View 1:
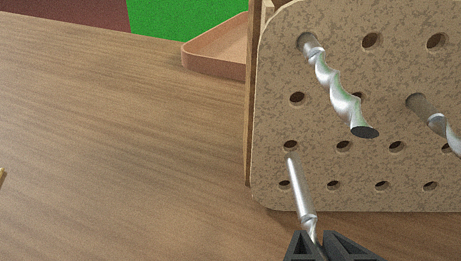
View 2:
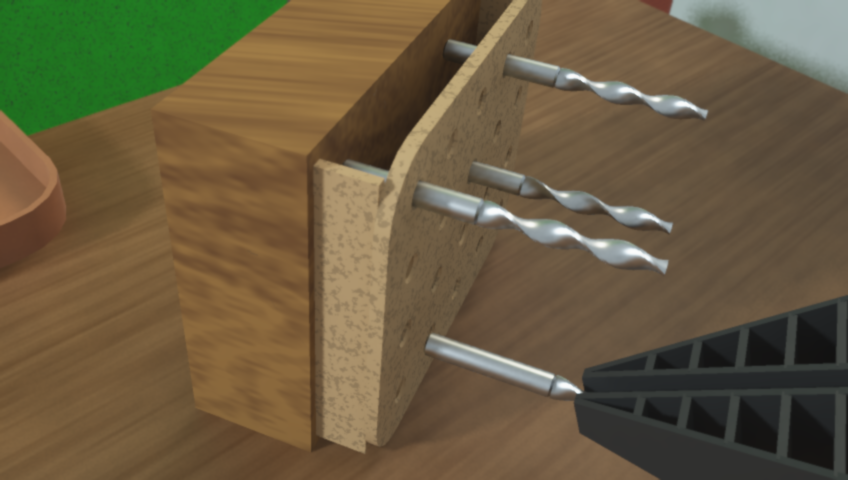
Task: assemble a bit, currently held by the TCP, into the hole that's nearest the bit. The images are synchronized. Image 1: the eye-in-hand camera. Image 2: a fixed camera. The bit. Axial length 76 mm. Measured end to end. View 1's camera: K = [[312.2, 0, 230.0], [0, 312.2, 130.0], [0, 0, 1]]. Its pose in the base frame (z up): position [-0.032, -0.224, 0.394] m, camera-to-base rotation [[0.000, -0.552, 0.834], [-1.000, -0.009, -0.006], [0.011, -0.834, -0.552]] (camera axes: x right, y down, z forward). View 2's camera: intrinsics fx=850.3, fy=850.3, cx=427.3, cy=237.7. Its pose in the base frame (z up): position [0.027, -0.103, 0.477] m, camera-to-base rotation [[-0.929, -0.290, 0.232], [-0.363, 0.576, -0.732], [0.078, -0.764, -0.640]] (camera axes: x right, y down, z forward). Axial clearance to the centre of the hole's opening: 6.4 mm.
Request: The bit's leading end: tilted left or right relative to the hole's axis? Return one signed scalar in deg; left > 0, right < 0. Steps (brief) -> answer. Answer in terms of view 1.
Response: Leading end at (291, 156)
30 mm back along its center line: (306, 211)
If it were straight, that would be at (306, 211)
The difference has a component of 0.0 px left
At about 3.01 px/mm, that's 0.0 / 3.01 = 0.0 mm
Its rear end leans asin(0.0 / 30) = 0° that way
=> 0
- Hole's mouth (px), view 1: (291, 147)
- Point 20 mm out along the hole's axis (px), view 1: (299, 178)
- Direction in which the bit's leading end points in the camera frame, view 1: [0.00, -0.55, 0.83]
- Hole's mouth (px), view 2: (405, 333)
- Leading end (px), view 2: (426, 343)
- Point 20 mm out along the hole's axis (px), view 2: (476, 357)
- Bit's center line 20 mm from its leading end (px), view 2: (499, 367)
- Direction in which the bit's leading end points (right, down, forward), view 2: [-0.93, -0.29, 0.23]
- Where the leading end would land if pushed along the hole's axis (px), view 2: (404, 335)
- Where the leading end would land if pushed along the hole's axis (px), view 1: (289, 147)
